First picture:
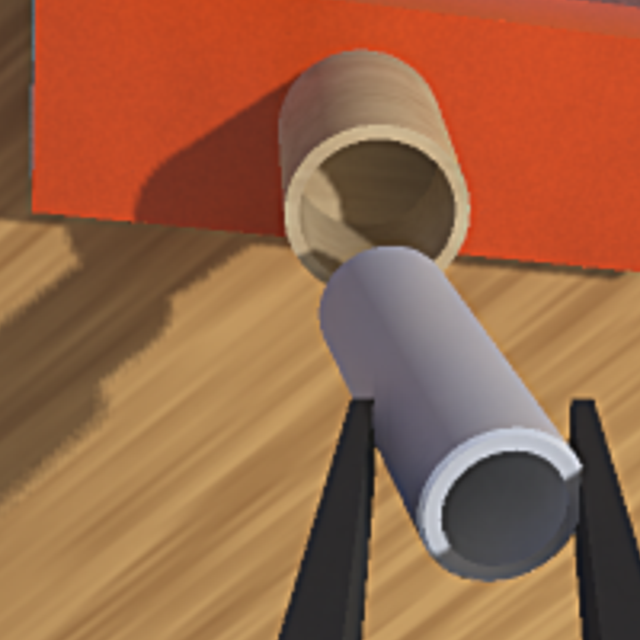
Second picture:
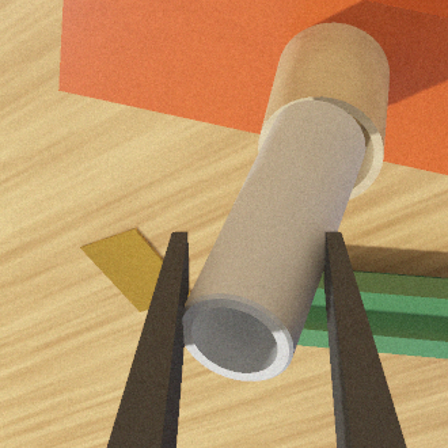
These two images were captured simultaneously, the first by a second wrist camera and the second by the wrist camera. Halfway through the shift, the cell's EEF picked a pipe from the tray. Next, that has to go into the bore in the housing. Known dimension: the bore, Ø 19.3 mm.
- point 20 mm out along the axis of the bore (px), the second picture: (309, 216)
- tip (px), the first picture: (385, 310)
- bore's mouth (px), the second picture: (320, 152)
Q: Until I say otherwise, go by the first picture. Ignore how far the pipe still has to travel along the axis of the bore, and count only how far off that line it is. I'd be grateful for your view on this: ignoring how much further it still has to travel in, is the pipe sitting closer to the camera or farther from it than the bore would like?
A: farther
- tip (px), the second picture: (317, 142)
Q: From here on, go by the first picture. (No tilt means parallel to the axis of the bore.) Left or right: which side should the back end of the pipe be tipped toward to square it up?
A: Left
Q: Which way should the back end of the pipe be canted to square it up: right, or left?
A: It should be canted left.
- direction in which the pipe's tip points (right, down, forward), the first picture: [-0.27, -0.46, 0.85]
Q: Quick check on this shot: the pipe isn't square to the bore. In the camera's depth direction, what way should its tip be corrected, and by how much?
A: Toward the camera, 2°
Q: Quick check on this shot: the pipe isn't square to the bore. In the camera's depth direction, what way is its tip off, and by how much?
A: Away from the camera, 2°
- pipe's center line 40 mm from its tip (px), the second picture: (251, 299)
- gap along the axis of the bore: 9.9 mm
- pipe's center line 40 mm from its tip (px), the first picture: (479, 466)
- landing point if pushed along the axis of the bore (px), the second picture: (322, 112)
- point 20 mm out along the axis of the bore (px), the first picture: (392, 284)
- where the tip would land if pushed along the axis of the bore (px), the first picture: (379, 275)
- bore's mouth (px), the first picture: (377, 214)
